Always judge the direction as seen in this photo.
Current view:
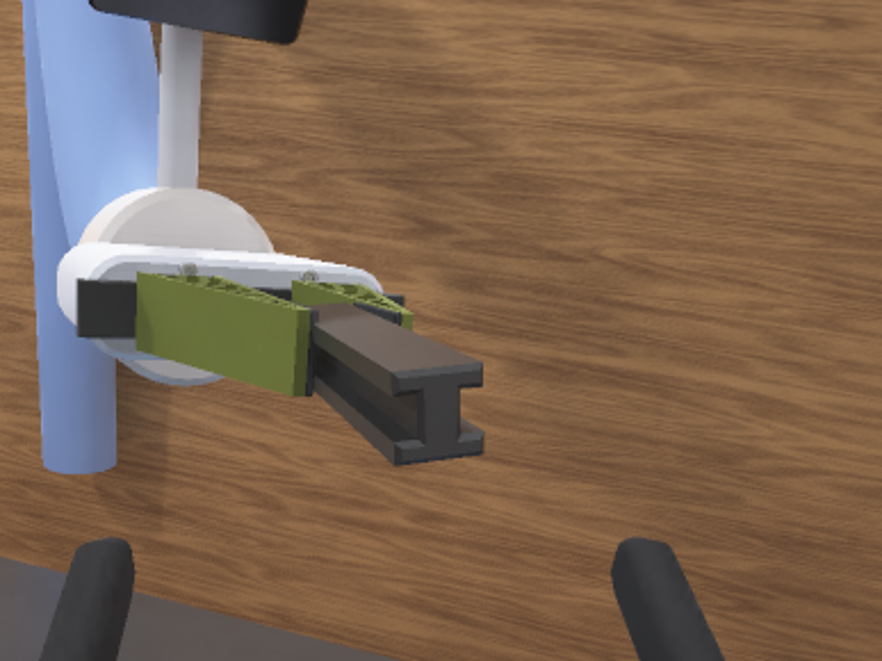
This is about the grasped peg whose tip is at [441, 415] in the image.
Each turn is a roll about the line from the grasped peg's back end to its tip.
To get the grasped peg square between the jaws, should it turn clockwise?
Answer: Yes
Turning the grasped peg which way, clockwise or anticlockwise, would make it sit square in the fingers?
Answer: Clockwise
